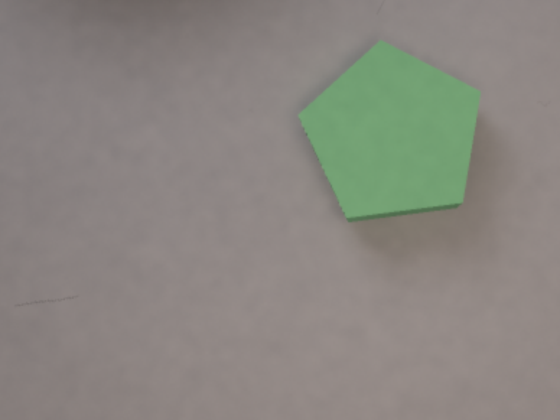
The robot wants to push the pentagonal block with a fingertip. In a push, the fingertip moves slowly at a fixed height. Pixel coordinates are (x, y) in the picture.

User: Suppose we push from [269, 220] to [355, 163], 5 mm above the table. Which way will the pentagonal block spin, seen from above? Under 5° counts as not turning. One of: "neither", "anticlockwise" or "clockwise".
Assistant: neither
